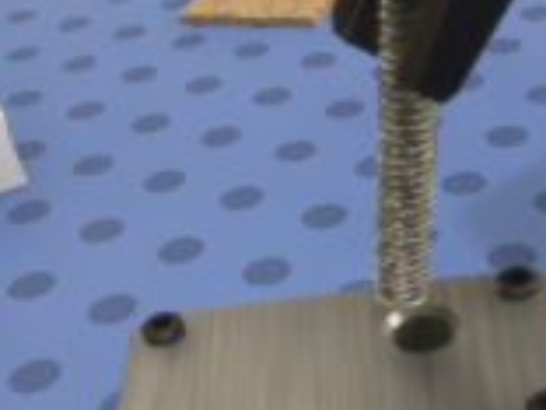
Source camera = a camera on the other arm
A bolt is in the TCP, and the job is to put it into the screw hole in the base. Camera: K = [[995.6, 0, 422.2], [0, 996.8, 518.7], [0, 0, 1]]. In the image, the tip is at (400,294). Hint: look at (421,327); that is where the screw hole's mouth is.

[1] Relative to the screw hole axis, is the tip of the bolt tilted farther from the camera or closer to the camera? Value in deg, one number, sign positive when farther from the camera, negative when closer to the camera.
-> -3

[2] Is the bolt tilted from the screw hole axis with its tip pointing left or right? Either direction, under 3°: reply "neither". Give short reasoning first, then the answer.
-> Tip at (400,294)
30 mm back along its center line: (409,83)
If it were straight, that would be at (374,90)
The difference has a component of 35.4 px right
At about 8.07 px/mm, that's 35.4 / 8.07 = 4.4 mm
Its top leans asin(4.4 / 30) = 8° that way, so its tip points left
Final answer: Left

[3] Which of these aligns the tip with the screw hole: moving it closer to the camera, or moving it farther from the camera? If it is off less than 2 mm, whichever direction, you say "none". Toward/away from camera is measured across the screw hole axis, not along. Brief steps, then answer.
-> Tip at (400,294), screw hole at (421,327)
Gap along the axis ≈ 2.7 mm
Pushed straight in, it lands at (402,309)
Its miss has a component of 20.1 px farther from the camera
Scale that way ≈ 4.12 px/mm
Offset = 20.1 / 4.12 = 4.9 mm
Final answer: Closer

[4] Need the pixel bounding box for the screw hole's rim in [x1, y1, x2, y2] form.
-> [389, 308, 453, 347]

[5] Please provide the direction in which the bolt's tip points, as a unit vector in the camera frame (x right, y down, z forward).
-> [-0.05, 0.72, 0.69]

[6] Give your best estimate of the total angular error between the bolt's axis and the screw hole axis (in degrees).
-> 9
